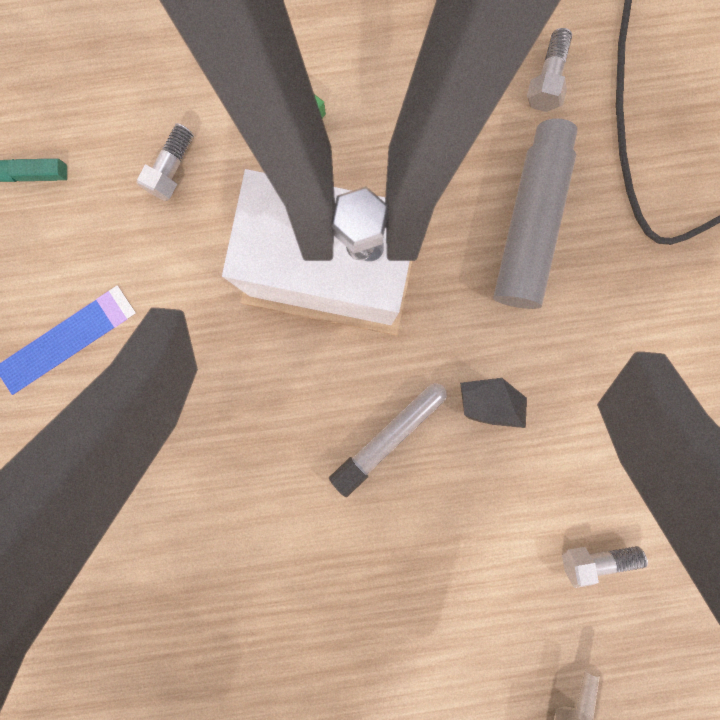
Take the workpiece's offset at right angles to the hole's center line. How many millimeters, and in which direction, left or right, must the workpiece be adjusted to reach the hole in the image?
3.0 mm, right

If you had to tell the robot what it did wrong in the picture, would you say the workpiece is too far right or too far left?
I'd say it's too far left.

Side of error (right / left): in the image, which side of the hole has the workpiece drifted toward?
Left

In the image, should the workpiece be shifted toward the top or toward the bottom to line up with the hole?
Toward the top

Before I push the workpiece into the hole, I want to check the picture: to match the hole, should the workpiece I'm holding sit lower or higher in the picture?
higher

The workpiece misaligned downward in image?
Yes
